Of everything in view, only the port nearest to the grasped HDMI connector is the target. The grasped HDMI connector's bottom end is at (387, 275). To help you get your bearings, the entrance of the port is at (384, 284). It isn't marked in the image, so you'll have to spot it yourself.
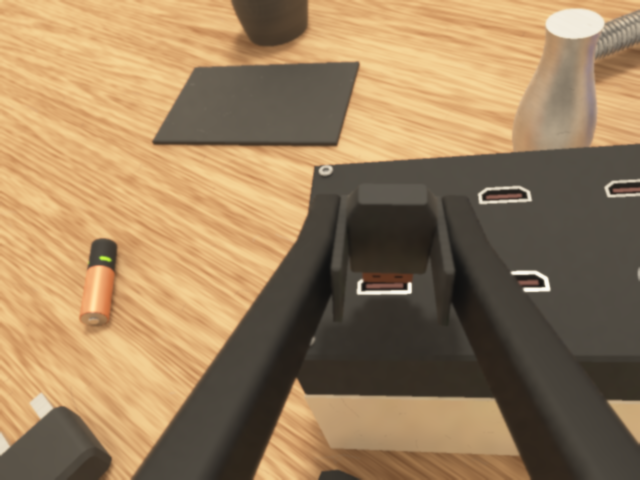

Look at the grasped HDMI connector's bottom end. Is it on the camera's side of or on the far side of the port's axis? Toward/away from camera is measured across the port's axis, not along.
camera's side
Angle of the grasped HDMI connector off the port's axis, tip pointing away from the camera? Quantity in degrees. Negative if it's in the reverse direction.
11
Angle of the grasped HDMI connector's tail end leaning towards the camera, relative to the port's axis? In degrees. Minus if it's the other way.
11
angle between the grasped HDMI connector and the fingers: 61°
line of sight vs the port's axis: 34°
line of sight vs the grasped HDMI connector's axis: 24°
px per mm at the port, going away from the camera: 2.7
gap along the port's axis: 9.6 mm
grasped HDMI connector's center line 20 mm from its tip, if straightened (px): (380, 232)
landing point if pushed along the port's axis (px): (389, 293)
